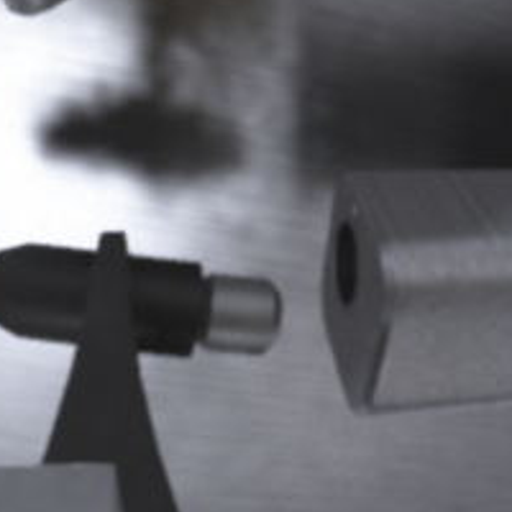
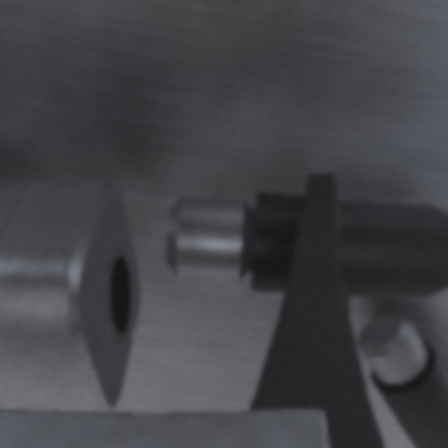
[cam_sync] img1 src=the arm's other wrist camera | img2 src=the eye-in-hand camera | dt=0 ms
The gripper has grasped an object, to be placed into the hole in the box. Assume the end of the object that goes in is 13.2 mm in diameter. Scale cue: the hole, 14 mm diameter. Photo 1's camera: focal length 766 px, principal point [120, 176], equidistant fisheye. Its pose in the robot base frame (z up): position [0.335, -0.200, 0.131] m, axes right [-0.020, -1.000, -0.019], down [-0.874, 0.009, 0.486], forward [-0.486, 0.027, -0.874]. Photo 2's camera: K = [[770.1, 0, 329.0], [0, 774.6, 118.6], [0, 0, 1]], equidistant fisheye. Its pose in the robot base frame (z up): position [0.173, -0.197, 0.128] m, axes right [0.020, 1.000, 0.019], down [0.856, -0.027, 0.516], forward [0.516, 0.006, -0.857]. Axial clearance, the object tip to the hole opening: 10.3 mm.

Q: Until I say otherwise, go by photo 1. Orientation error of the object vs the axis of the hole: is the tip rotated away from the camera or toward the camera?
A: away
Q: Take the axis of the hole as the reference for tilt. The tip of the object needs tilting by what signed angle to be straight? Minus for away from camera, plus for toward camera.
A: +3.3°
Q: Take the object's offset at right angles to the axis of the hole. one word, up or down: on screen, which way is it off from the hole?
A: down
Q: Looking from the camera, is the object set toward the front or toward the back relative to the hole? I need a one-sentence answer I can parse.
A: It is set toward the back.
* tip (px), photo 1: [275, 318]
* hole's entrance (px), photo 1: [346, 263]
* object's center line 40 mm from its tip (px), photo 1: [39, 291]
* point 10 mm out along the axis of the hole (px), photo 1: [285, 265]
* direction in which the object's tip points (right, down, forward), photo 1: [0.99, 0.12, 0.01]
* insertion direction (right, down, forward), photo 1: [1.00, -0.01, -0.03]
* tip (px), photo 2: [169, 235]
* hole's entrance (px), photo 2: [120, 294]
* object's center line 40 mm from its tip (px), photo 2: [409, 249]
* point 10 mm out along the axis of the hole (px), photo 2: [176, 294]
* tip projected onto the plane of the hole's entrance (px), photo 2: [109, 235]
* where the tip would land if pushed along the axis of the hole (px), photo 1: [334, 316]
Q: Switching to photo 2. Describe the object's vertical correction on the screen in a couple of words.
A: Move it down
